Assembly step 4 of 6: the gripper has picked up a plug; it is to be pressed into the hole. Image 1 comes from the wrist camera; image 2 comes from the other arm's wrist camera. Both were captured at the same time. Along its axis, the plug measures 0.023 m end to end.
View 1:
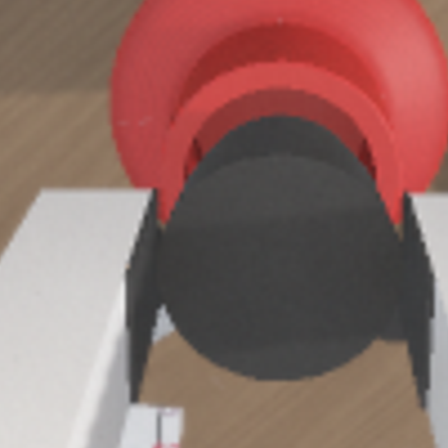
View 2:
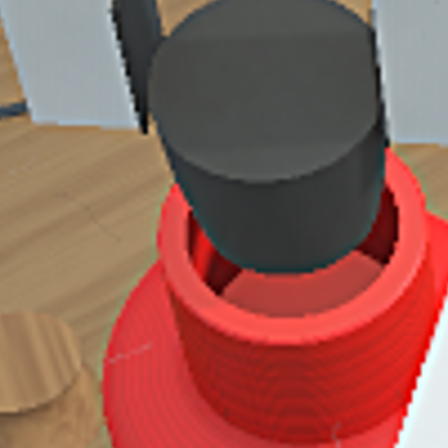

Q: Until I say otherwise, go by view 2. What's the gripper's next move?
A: It's lined up and straight, so push it straight in.
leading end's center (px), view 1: (280, 195)
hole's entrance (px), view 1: (279, 180)
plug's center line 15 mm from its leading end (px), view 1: (280, 243)
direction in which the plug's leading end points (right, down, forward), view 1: [0.01, -0.34, 0.94]
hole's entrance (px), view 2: (292, 227)
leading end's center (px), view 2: (289, 199)
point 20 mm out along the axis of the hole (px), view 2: (274, 127)
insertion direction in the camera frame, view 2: [-0.04, 0.54, 0.84]
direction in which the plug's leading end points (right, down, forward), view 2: [-0.04, 0.54, 0.84]
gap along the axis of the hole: 5.6 mm
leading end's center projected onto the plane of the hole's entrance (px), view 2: (293, 226)
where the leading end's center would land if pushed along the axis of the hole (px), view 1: (280, 179)
